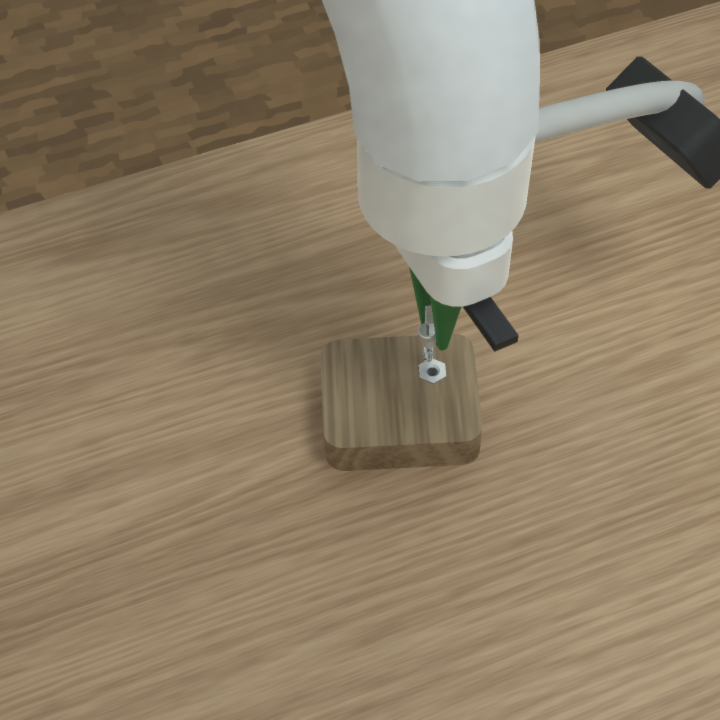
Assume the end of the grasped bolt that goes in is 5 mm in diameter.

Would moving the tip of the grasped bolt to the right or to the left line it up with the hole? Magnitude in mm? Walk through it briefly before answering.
Lower end at (428, 358), hole at (432, 370)
Gap along the axis ≈ 3.7 mm
Pushed straight in, it lands at (428, 362)
Its miss has a component of 4.6 px to the left
Scale that way ≈ 1.96 px/mm
Offset = 4.6 / 1.96 = 2.3 mm
Answer: 2.3 mm right

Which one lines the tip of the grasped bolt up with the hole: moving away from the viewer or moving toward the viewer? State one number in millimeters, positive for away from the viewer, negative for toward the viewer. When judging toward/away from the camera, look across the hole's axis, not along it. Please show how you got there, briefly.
Lower end at (428, 358), hole at (432, 370)
Gap along the axis ≈ 3.7 mm
Pushed straight in, it lands at (428, 362)
Its miss has a component of 7.6 px away from the viewer
Scale that way ≈ 1.61 px/mm
Offset = 7.6 / 1.61 = 4.7 mm
Answer: -4.7
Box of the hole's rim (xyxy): [427, 366, 437, 374]
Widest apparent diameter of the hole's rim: 11 px
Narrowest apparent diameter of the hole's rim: 9 px
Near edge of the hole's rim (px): (432, 374)
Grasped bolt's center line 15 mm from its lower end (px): (427, 342)
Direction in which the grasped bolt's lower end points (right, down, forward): [0.06, 0.55, 0.83]
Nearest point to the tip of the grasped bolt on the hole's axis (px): (432, 366)
